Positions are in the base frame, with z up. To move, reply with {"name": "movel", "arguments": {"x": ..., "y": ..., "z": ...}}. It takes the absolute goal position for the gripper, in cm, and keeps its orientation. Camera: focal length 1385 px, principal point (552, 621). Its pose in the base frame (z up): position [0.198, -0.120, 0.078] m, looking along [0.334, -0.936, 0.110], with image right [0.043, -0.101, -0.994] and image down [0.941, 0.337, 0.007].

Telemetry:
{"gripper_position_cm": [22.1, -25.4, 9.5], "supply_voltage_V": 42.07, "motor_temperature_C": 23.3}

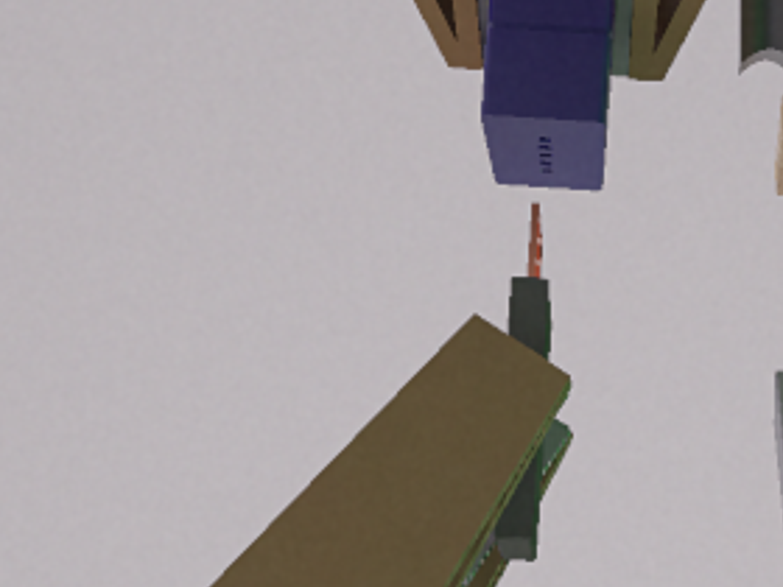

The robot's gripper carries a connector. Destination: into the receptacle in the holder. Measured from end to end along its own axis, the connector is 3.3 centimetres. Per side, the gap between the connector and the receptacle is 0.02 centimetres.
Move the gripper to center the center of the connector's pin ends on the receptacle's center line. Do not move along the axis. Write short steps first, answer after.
Now at [22.1, -25.4, 9.5]
Move by [0.4, -1.1, 0.1]
x: 22.1 + 0.4 = 22.5
y: -25.4 - 1.1 = -26.5
z: 9.5 + 0.1 = 9.6
Answer: {"name": "movel", "arguments": {"x": 22.5, "y": -26.5, "z": 9.6}}
